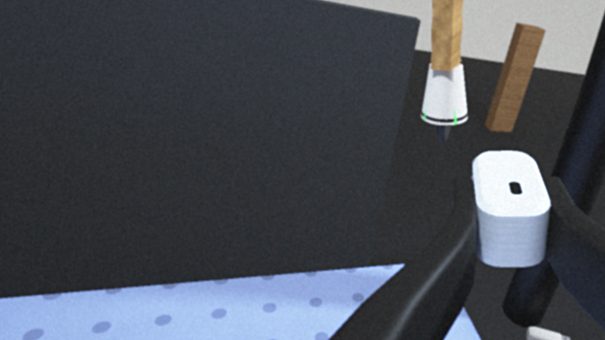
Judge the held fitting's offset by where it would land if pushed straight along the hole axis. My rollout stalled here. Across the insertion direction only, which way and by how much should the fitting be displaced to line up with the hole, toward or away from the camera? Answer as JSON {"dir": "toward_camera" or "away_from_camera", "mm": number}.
{"dir": "toward_camera", "mm": 10.7}
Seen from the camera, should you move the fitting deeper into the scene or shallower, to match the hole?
Shallower
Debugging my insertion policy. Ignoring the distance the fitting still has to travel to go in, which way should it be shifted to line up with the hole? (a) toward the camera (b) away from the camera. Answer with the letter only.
a
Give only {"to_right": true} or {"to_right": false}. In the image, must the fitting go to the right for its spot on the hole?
{"to_right": true}
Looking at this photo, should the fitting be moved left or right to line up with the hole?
It should be moved right.
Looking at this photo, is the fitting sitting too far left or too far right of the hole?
It's sitting too far left.
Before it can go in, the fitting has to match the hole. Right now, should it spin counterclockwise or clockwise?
counterclockwise
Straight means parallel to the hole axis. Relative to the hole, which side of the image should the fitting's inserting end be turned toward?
Right
